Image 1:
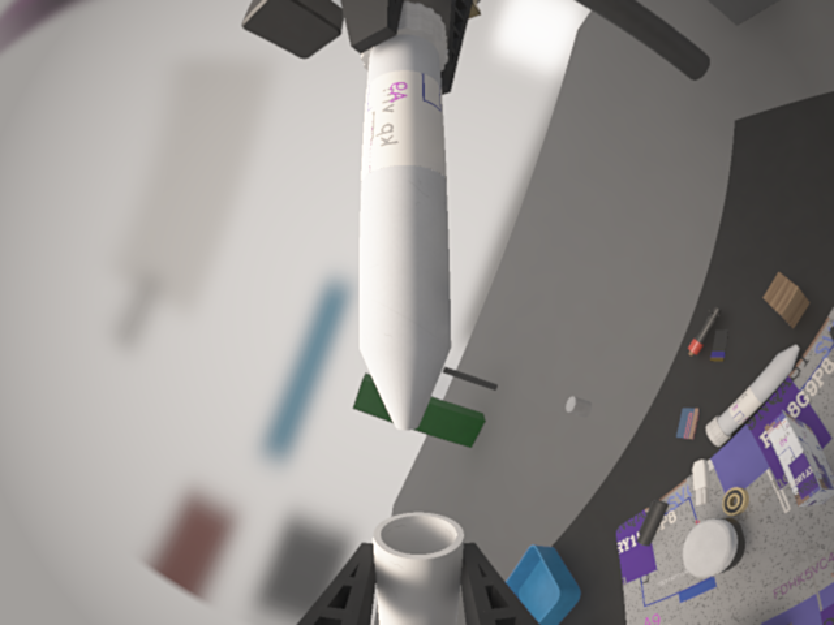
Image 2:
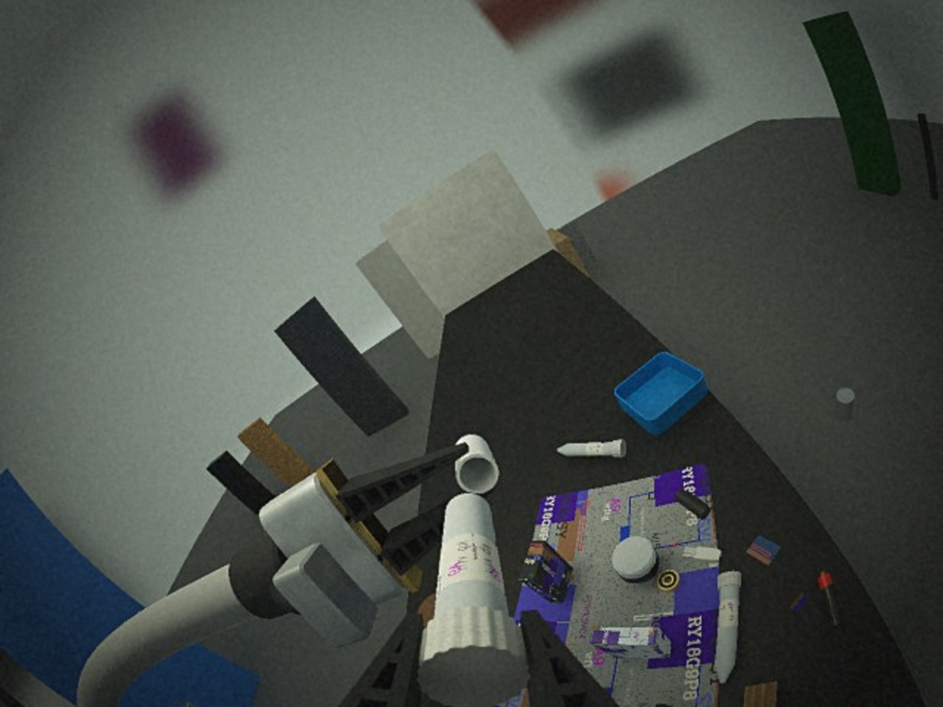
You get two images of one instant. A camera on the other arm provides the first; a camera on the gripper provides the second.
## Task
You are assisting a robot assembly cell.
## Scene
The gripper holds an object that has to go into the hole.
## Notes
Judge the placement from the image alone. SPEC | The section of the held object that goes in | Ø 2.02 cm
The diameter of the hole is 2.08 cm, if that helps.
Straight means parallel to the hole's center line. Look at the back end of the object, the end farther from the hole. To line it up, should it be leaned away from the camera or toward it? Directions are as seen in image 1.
Away
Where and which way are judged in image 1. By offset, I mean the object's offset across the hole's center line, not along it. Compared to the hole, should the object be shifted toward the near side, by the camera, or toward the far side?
Toward the far side, 6.9 mm.
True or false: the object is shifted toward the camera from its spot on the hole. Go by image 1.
True
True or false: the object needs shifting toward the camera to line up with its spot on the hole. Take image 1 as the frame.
False
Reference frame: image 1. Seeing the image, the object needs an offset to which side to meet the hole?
The right
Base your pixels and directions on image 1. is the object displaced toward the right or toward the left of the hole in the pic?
toward the left
